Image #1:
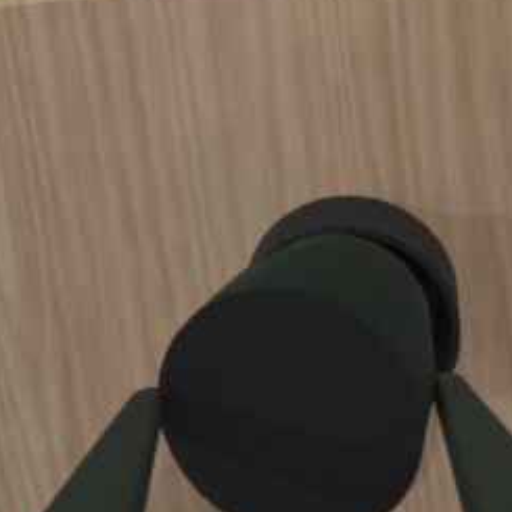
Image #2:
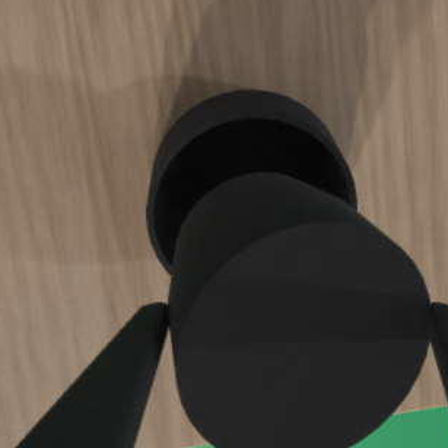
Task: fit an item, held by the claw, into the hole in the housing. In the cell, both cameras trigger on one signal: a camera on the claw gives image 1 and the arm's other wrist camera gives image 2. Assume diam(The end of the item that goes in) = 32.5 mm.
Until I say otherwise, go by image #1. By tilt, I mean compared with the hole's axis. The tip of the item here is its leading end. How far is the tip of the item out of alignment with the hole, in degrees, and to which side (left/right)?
10 degrees, right
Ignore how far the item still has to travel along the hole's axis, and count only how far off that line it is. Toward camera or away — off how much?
4.7 mm toward the camera.
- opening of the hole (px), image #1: (345,334)
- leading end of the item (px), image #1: (342,317)
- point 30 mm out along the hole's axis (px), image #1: (329,446)
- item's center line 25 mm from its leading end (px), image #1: (294,404)
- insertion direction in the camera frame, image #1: [0.06, -0.21, 0.98]
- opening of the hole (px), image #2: (253,212)
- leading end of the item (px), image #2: (256,249)
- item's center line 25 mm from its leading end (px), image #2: (302,334)
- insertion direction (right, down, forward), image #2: [-0.13, -0.22, 0.97]
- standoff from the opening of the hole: 3.9 mm
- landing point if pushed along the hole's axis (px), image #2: (254,238)
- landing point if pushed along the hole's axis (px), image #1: (344,305)
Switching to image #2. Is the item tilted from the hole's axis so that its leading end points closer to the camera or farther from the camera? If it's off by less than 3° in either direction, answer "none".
none
